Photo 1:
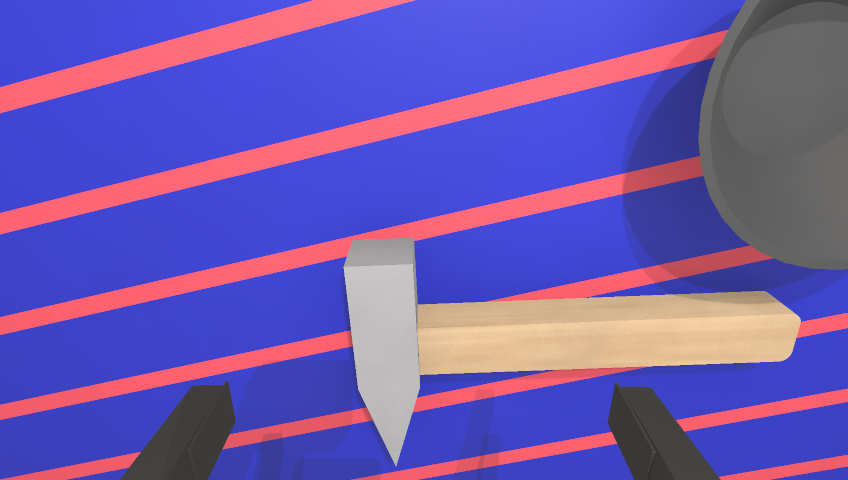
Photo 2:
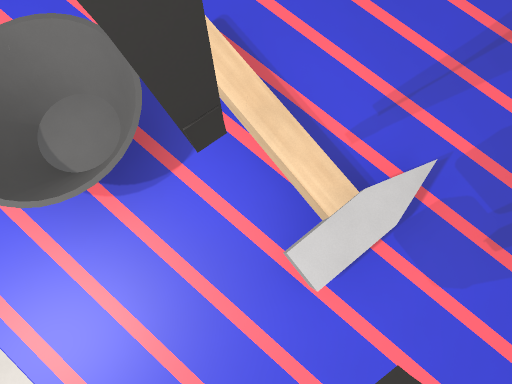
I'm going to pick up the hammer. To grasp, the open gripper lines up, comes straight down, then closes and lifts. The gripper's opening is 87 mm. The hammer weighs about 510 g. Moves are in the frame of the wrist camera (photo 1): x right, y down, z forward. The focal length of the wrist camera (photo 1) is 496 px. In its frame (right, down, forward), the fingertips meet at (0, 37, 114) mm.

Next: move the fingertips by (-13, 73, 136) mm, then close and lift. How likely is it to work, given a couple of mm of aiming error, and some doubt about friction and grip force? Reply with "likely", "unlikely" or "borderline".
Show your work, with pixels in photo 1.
Open fingertips: (310, 458) and (482, 459)
Their height above the table: 11 mm
Way in: clear.
Between the pads: nothing. They close 5 mm to the side of it.
Answer: unlikely

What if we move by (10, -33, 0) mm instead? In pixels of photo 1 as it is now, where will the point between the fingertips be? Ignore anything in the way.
(465, 259)

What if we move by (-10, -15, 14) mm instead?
(382, 324)
